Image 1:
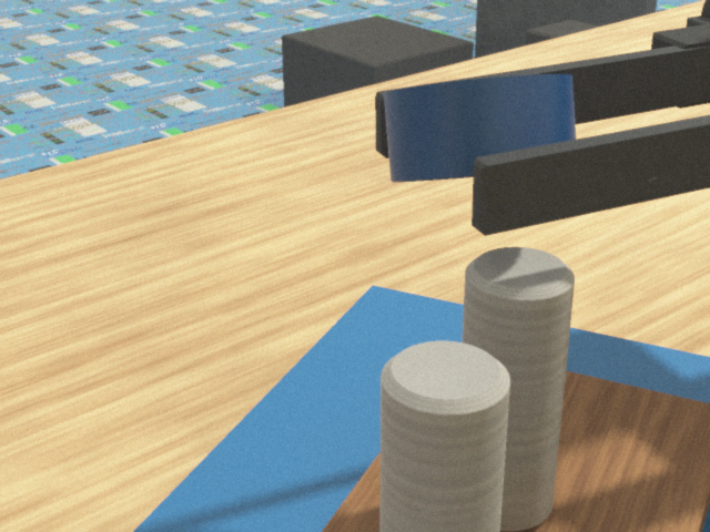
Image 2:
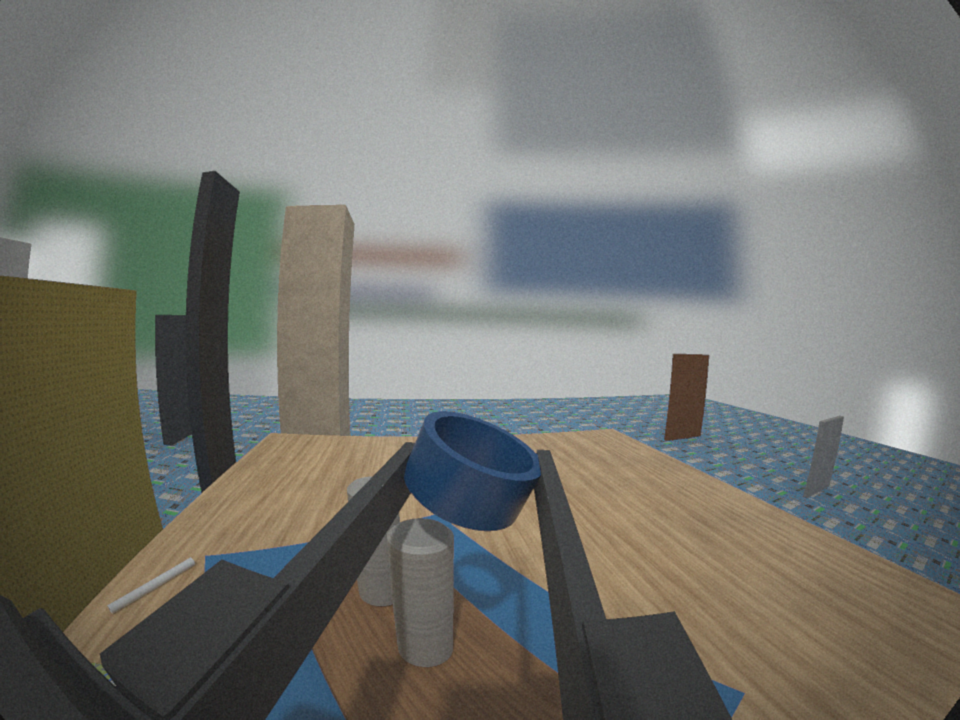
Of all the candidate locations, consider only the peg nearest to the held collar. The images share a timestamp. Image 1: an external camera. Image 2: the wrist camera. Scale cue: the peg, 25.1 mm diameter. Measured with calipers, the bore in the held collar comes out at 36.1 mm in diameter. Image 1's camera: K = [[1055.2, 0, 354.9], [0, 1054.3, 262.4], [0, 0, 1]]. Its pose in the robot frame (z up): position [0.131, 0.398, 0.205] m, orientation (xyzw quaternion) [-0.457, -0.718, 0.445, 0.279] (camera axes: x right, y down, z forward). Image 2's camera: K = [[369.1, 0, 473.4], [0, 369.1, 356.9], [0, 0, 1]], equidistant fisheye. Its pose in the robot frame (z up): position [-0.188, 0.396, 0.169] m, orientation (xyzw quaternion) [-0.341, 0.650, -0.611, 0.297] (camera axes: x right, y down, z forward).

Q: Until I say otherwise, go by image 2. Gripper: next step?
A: Swing the held collar's top 20 degrees left and 8 degrees away from the camera, pivoting on its lower end. Move the held collar 15.1 mm left. Then slide it straight on.
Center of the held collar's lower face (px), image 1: x=483, y=174
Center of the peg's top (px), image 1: x=520, y=266
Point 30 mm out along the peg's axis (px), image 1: x=528, y=143
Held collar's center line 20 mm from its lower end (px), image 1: x=477, y=88
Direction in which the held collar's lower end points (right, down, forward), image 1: [0.08, 0.99, 0.10]
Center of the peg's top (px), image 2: x=420, y=531
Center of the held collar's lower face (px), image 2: x=462, y=490
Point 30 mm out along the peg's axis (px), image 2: x=419, y=457
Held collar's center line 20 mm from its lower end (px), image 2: x=484, y=444
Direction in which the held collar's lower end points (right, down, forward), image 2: [-0.38, 0.91, 0.17]
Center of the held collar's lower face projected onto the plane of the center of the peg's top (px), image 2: x=461, y=532
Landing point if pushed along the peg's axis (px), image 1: x=479, y=242
